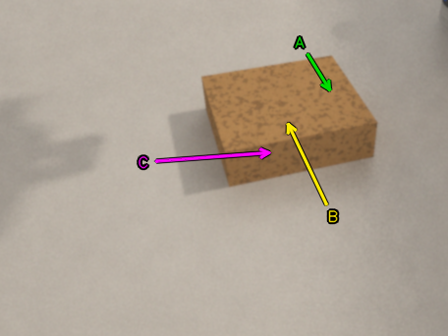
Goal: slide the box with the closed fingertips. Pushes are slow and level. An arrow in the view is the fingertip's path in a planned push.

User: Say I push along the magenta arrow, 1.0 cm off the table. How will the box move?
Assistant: It slides, and turns counterclockwise by about 25° (seen from above).
